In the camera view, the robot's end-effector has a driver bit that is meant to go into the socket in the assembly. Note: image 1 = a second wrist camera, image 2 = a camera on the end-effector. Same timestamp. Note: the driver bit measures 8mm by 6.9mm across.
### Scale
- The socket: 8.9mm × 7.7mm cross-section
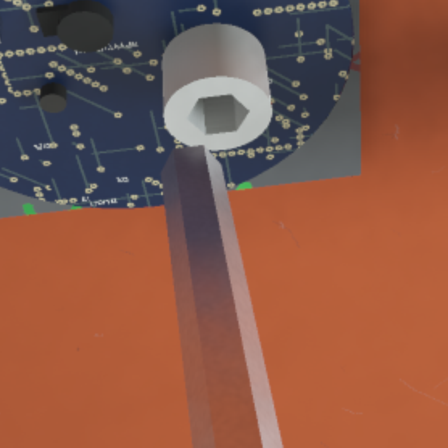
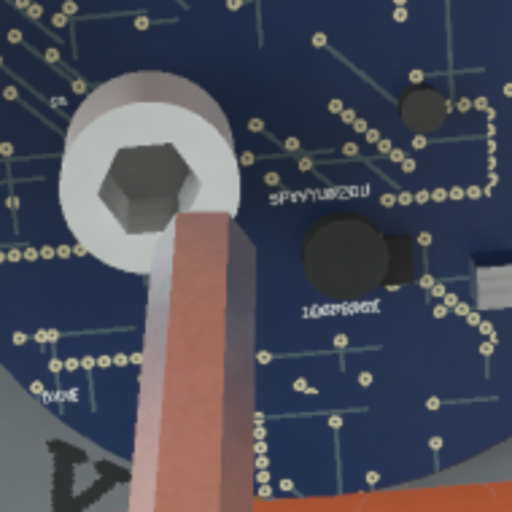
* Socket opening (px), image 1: (218, 114)
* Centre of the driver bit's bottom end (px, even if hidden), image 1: (190, 167)
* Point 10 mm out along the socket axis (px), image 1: (222, 170)
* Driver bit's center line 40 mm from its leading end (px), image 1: (227, 389)
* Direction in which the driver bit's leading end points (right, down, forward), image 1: [-0.13, -0.47, 0.87]
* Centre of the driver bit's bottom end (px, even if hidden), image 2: (204, 244)
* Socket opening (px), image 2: (149, 189)
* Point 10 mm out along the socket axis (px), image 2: (150, 228)
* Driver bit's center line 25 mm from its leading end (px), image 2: (192, 476)
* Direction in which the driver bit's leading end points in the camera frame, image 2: [0.09, -0.57, 0.82]
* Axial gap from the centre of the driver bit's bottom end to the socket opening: 10.2 mm
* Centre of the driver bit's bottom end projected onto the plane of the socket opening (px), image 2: (199, 203)
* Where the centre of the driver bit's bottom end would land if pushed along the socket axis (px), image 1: (187, 110)
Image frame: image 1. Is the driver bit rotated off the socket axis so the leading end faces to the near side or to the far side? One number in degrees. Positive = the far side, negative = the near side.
18
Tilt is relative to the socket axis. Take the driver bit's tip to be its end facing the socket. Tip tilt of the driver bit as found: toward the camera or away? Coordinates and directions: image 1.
As found, the tip is tilted 18° away from the camera.
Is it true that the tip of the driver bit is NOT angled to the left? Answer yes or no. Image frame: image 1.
no
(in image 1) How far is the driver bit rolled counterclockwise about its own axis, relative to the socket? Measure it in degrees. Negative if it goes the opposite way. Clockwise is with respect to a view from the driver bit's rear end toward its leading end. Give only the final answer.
-3
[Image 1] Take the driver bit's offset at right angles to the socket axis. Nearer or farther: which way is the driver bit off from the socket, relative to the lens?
Nearer
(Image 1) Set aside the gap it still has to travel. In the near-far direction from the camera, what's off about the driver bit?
It's too near the camera.
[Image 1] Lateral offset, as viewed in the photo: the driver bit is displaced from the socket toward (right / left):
Left
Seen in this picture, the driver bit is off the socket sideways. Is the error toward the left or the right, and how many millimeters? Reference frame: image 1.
Toward the left, 4.2 mm
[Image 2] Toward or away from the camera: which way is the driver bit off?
Away from the camera
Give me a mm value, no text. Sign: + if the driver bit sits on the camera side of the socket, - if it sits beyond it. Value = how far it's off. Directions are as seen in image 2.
-1.5
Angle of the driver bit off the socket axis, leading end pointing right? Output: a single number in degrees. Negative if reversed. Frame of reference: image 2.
5
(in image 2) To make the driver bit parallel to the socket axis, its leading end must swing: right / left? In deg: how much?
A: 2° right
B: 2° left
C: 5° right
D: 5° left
D
